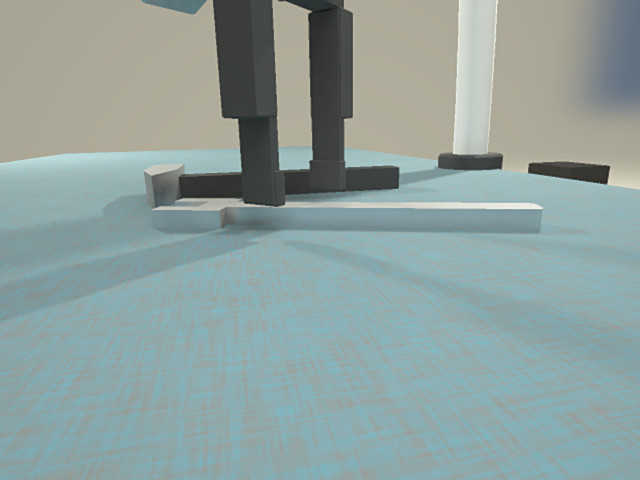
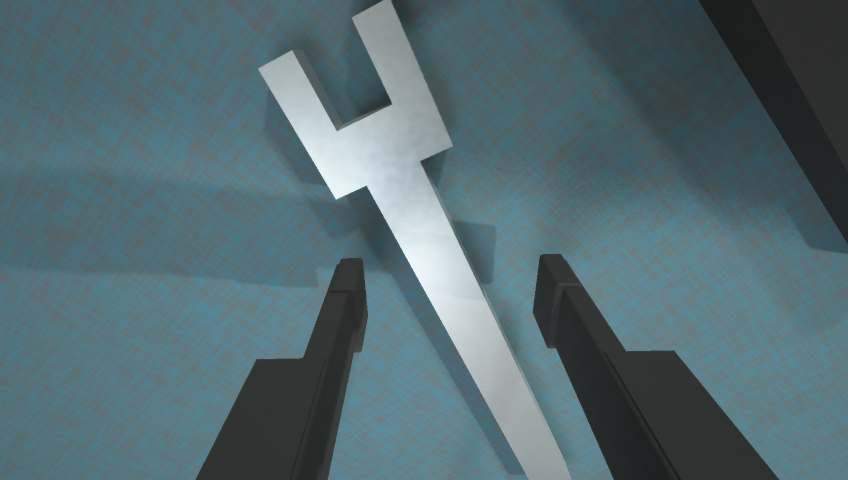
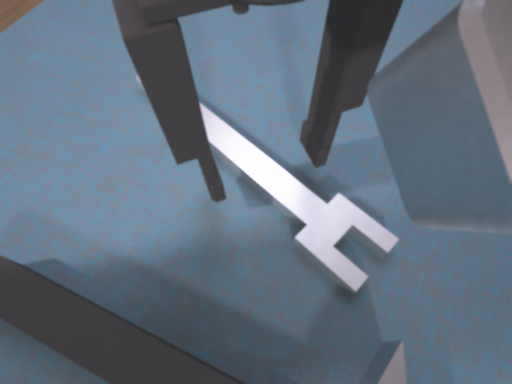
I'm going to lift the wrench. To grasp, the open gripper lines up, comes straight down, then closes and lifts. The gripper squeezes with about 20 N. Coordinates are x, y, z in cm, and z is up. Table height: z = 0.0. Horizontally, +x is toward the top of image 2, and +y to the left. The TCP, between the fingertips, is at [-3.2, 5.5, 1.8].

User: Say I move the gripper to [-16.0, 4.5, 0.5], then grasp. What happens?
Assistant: A finger hits the wrench on the way in.
